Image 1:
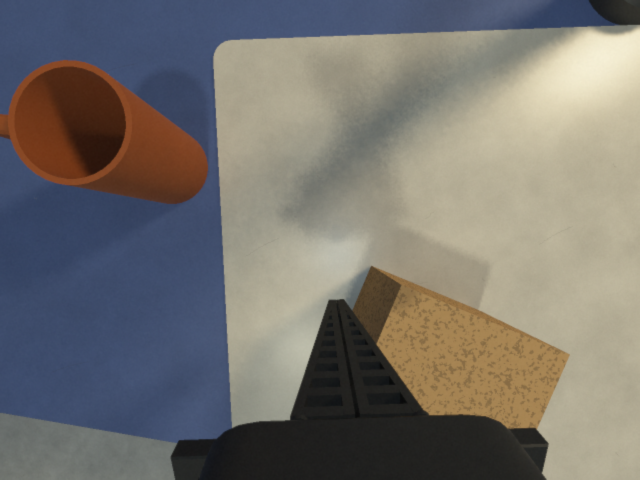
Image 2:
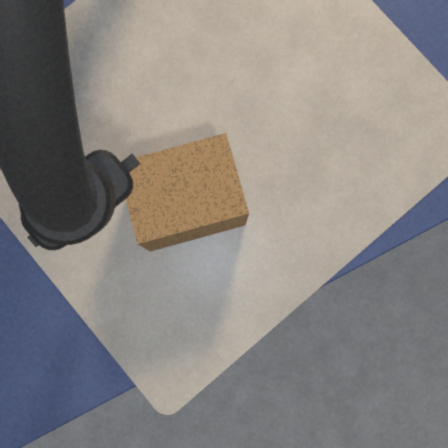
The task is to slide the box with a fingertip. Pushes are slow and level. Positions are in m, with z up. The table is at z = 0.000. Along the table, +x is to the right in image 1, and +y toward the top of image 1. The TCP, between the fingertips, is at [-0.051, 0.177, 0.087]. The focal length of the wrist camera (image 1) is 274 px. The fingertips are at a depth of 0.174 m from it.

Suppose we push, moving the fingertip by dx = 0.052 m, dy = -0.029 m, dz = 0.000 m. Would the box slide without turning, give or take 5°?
Yes

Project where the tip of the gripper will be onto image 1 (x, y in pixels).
[416, 349]

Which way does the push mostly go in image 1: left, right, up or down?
right

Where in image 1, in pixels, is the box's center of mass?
[427, 348]
